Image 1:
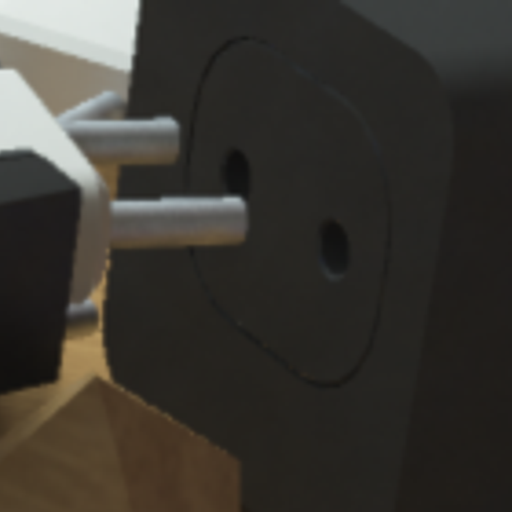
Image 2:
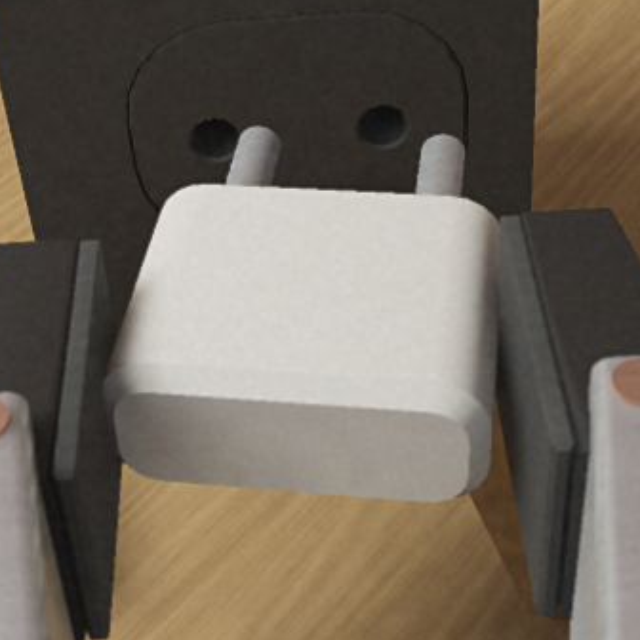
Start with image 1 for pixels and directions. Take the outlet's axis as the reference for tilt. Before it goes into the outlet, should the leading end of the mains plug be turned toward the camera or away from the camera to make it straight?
away
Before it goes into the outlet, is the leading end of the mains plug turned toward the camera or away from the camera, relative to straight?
toward
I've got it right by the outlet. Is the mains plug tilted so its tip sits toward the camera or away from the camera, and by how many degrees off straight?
Tip toward the camera, 9°
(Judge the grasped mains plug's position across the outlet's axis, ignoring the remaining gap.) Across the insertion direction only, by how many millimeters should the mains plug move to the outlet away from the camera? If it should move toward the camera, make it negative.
+8 mm
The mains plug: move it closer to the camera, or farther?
Farther
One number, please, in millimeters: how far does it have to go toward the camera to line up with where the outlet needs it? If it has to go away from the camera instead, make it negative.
-8 mm
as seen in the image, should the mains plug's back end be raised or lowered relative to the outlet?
it should be lowered.
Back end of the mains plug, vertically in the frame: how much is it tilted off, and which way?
5°, up
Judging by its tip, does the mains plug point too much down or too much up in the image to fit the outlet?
down
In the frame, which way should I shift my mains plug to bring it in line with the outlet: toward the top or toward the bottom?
bottom
